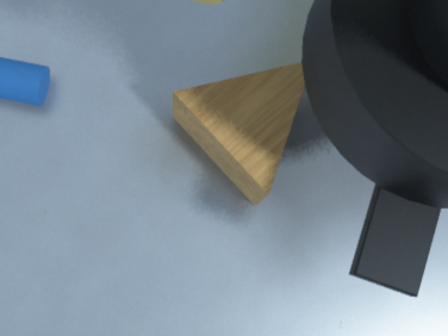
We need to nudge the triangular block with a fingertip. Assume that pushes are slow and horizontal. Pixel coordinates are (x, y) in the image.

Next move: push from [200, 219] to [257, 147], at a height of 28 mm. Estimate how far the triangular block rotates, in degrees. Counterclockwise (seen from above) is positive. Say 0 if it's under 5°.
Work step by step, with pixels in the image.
In the image, it goes mostly up.
The center of mass is at [245, 126]. Projected to the push's height, it's at [247, 121].
The push's line passes right of the center of mass.
Pushing up, right of the center of mass, turns it counterclockwise.
Answer: 32
